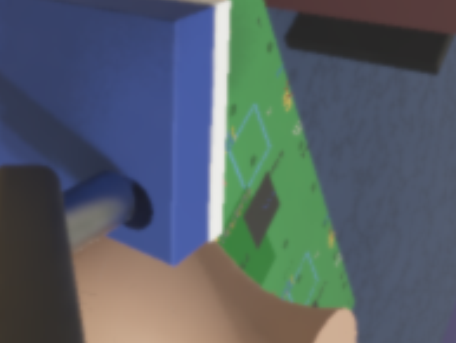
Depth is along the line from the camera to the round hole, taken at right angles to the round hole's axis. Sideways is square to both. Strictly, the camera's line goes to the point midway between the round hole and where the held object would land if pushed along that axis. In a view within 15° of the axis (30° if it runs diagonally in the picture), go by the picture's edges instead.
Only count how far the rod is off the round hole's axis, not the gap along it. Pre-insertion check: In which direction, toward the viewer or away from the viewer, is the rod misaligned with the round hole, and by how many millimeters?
Away from the viewer, 1 mm
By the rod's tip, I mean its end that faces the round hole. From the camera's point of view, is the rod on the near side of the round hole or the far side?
The far side.
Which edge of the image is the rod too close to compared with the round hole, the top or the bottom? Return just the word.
top
